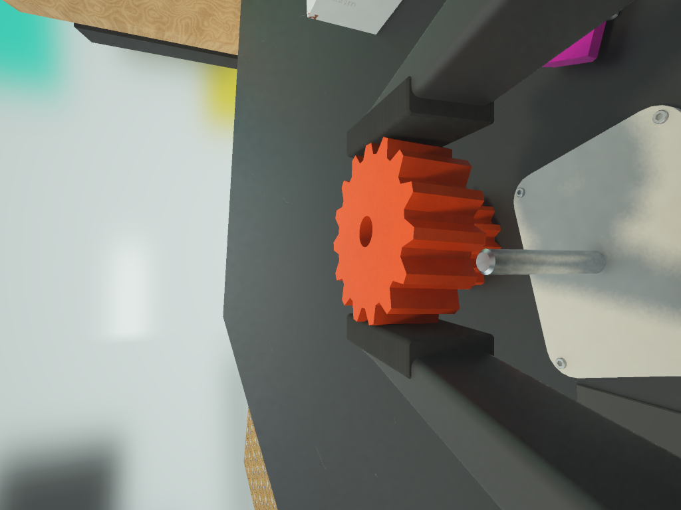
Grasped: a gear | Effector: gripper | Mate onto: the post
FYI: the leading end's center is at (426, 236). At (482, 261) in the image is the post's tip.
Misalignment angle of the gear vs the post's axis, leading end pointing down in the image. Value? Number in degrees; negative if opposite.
2

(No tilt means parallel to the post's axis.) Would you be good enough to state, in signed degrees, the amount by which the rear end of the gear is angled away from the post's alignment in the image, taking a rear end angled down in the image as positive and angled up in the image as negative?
-2°

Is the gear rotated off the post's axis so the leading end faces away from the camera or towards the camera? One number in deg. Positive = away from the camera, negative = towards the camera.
-2

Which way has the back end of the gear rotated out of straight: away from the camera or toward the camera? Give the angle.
Away from the camera, 2°
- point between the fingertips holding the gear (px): (379, 236)
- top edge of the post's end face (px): (483, 252)
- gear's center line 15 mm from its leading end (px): (377, 232)
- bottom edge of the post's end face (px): (482, 271)
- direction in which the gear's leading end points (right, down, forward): [0.93, 0.05, 0.36]
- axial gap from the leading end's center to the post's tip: 19.8 mm
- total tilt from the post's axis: 3°
